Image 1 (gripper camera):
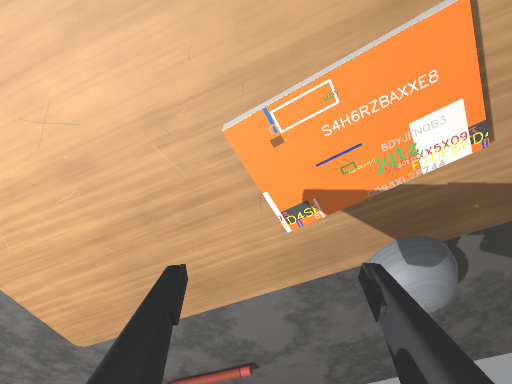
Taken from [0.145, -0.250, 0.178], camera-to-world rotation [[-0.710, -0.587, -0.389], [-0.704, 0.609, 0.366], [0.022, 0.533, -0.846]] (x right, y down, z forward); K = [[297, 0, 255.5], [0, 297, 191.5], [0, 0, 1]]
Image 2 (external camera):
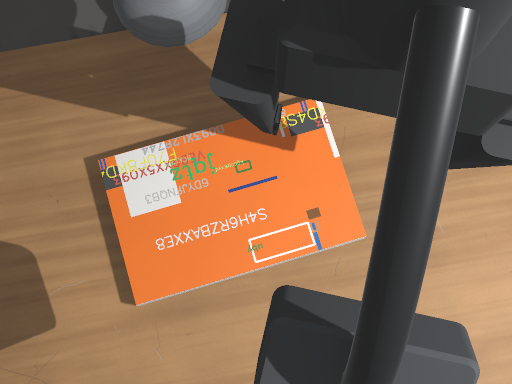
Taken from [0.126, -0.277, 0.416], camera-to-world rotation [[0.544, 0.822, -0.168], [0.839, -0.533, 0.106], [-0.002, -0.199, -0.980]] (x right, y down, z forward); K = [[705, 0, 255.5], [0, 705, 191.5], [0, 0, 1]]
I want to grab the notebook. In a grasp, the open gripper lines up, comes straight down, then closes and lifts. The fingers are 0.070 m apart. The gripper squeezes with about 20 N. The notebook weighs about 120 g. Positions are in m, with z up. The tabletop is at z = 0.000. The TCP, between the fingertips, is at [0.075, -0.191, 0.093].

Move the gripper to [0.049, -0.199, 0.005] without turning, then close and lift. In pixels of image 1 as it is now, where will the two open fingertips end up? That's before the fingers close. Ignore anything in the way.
[247, 185] and [350, 185]

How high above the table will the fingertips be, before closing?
0.005 m

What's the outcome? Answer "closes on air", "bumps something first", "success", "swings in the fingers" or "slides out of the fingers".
bumps something first

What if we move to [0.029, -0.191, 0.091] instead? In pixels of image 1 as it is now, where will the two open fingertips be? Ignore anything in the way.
[266, 314] and [413, 312]

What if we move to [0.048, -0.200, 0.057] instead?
[250, 235] and [381, 234]

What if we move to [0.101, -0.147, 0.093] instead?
[72, 295] and [238, 293]

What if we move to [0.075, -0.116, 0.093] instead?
[93, 348] and [234, 346]

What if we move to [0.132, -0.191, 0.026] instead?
[121, 119] and [256, 119]

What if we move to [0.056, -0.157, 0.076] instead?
[181, 297] and [315, 295]

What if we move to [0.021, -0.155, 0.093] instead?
[227, 357] and [361, 355]

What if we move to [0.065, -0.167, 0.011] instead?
[197, 203] and [299, 203]
